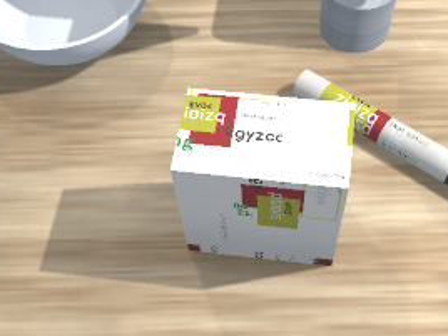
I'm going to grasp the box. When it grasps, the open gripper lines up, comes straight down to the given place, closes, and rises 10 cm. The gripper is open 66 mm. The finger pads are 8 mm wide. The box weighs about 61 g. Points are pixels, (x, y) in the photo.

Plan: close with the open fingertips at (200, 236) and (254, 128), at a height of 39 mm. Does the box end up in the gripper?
Yes
